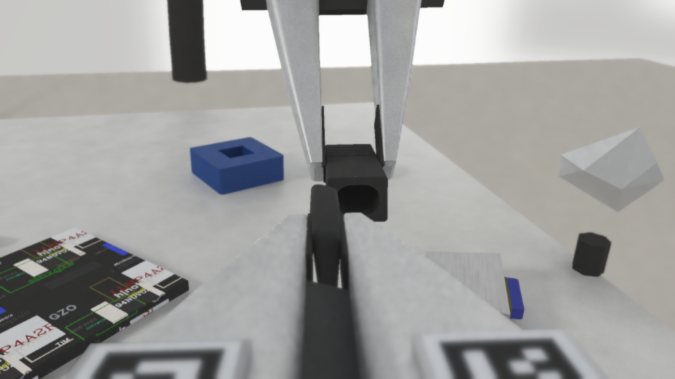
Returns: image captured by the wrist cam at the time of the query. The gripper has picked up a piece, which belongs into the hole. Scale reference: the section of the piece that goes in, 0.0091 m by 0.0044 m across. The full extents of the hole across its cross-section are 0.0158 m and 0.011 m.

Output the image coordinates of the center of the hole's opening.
[357, 200]
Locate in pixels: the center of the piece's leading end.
[324, 188]
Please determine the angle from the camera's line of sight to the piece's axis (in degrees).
15 degrees
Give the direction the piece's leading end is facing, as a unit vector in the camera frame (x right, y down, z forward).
[-0.03, -0.26, 0.96]
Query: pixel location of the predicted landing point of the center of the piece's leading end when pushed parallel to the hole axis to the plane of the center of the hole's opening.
[324, 186]
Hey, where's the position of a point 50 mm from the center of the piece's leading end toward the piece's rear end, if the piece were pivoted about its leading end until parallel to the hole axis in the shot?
[326, 240]
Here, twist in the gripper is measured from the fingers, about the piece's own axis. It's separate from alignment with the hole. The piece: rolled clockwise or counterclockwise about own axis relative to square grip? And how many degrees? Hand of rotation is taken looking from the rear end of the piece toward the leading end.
Clockwise, 16 degrees
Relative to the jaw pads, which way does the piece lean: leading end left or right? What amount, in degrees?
0 degrees
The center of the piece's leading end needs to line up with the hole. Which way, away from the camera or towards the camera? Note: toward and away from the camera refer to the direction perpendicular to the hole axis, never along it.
Away
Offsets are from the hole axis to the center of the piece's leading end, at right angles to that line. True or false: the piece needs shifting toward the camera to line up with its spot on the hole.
False
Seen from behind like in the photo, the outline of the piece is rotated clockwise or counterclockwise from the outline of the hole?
clockwise
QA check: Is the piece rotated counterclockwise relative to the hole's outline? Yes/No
No
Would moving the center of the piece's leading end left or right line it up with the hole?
Right
